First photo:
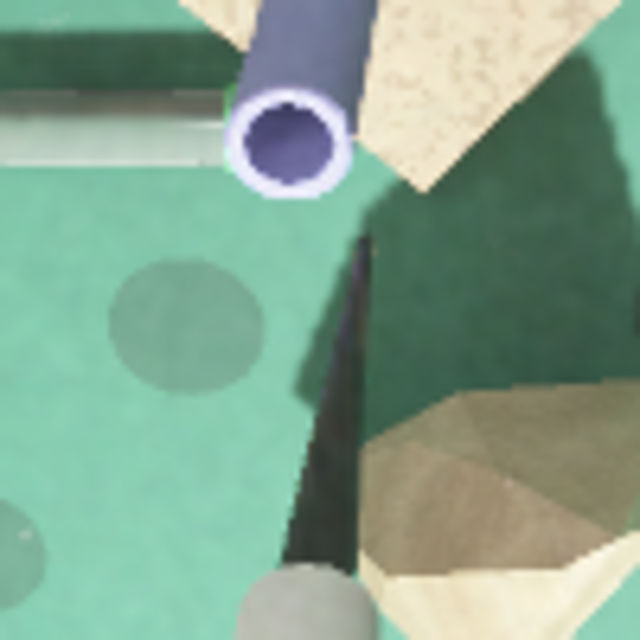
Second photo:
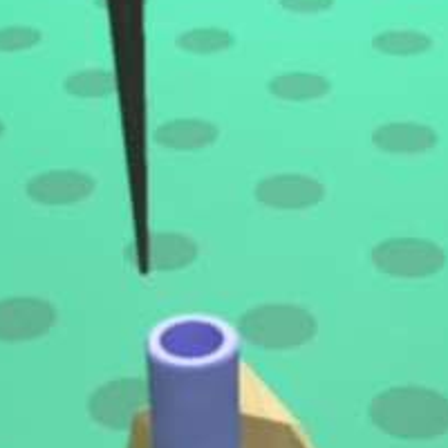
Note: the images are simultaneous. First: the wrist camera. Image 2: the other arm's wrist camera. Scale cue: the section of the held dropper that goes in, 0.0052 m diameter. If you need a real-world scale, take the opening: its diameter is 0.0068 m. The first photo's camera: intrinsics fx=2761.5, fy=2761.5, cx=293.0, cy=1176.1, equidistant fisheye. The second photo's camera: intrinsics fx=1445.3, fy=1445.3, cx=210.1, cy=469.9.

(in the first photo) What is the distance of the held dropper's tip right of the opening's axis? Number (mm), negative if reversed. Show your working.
Tip at (366, 240), opening at (289, 144)
Gap along the axis ≈ 3.8 mm
Pushed straight in, it lands at (369, 218)
Its miss has a component of 92.8 px right
Scale that way ≈ 13.39 px/mm
Offset = 92.8 / 13.39 = 6.9 mm
=> 6.9

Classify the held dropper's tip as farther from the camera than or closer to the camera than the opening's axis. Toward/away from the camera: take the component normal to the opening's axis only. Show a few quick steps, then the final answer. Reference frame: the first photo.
The first photo: tip at (366, 240), opening at (289, 144)
The second photo: tip at (144, 272), opening at (191, 339)
Let g be the gap along the axis, d the offset away from the first photo's camera, and s the offset to the right in the first photo
s ≈ 6.9 mm
In the first photo it looks 5.9 mm out along the axis: 0.43 g + 0.9 d - 0.03 s = 5.9
In the second photo it looks 7.2 mm out along the axis: 0.81 g + 0.54 d + 0.21 s = 7.2
Solving: g = 3.8 mm, d = 5.0 mm
=> farther
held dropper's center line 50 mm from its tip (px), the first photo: (310, 615)
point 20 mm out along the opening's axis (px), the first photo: (262, 264)
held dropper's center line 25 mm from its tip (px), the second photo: (128, 46)
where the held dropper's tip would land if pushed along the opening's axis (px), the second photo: (146, 302)

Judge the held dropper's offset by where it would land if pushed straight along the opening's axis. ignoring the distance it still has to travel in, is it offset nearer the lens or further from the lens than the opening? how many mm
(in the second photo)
further from the lens, 7.2 mm
